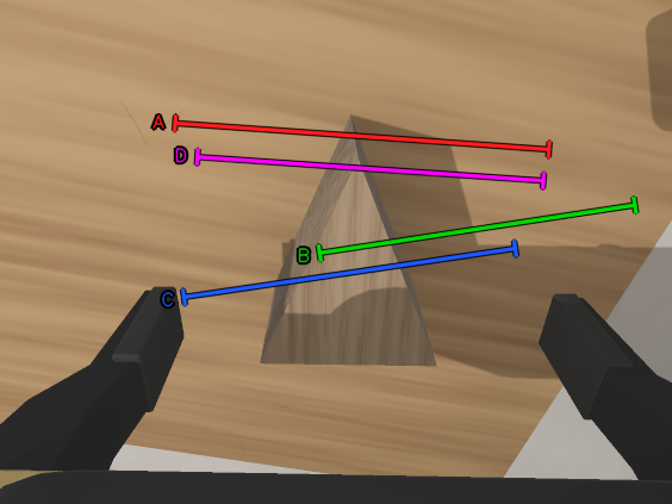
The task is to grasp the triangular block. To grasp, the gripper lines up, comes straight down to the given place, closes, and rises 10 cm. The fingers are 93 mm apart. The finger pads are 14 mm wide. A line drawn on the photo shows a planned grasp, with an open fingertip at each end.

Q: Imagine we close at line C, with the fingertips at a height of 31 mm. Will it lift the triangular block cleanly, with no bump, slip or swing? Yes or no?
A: Yes
